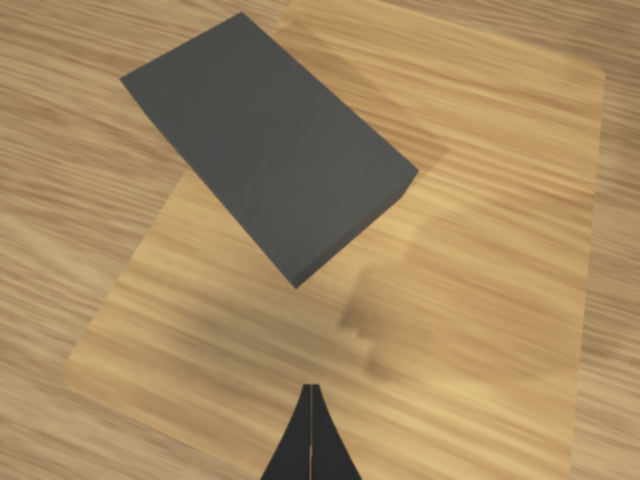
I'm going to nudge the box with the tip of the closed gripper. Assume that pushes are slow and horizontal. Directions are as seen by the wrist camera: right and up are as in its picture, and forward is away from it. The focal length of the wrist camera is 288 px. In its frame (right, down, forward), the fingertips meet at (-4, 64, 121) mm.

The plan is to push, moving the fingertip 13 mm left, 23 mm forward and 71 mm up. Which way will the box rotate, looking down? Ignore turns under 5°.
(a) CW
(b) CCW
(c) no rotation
c
